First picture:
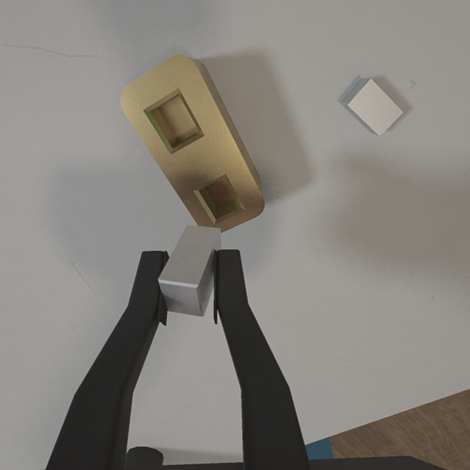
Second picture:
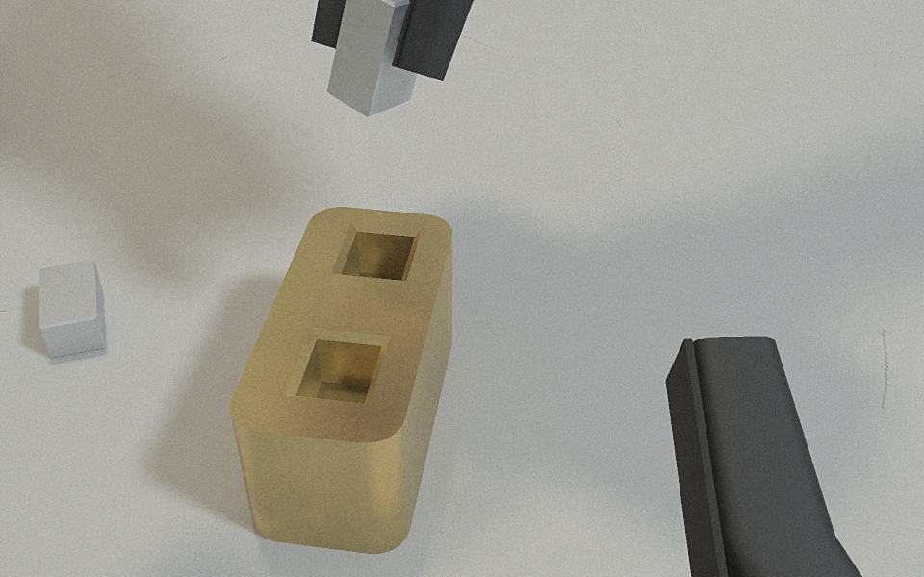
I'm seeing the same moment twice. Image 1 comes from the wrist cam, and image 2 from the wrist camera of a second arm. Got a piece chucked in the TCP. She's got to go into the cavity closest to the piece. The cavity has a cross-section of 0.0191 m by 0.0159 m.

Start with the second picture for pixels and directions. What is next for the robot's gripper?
Swing the piece's rear end 15 degrees left, pivoting on its tip. Turn it 27 degrees counterclockwise, as seen from its rear end. Move the piece 3 mm to the far side. Then push it straight in.
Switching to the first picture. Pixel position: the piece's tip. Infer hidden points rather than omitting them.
[205, 241]
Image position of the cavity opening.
[219, 200]
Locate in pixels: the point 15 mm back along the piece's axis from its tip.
[193, 270]
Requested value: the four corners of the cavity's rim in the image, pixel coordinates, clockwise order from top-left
[197, 191], [224, 178], [241, 208], [215, 220]
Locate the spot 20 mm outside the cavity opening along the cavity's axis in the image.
[216, 216]
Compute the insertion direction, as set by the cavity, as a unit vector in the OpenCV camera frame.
[0.02, -0.49, 0.87]
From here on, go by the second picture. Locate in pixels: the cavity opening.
[378, 250]
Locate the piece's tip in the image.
[368, 98]
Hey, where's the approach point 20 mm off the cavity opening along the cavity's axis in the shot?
[374, 187]
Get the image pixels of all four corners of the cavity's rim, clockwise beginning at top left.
[356, 225], [414, 231], [400, 275], [340, 269]
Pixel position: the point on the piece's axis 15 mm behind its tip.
[382, 39]
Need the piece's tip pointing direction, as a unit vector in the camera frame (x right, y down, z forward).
[-0.26, 0.77, 0.58]
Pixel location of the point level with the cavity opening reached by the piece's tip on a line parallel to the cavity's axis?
[378, 257]
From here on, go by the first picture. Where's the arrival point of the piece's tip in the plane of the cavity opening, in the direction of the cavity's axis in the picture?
[216, 196]
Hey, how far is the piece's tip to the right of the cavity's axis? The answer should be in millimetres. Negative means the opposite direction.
-2
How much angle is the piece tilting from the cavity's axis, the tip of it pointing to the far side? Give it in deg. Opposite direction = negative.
-13
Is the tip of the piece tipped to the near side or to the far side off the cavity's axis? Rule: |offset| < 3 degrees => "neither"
Near side
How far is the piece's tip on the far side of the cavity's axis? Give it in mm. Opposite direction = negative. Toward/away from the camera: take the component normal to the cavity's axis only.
-2
